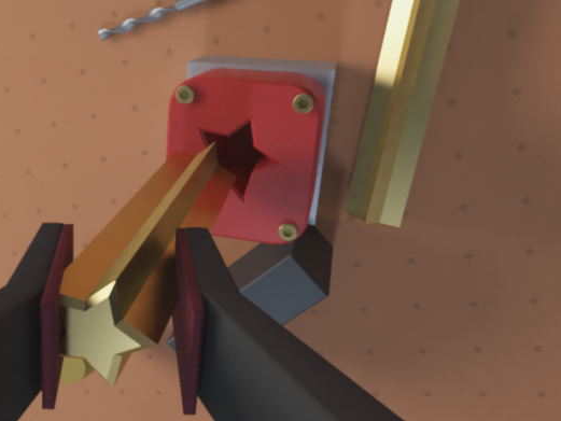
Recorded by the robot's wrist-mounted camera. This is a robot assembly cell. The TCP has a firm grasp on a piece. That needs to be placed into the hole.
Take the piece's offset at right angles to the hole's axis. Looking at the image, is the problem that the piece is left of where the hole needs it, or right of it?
It's left of it.

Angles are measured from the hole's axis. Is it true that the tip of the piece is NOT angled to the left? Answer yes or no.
no

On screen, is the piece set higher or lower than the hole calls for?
lower
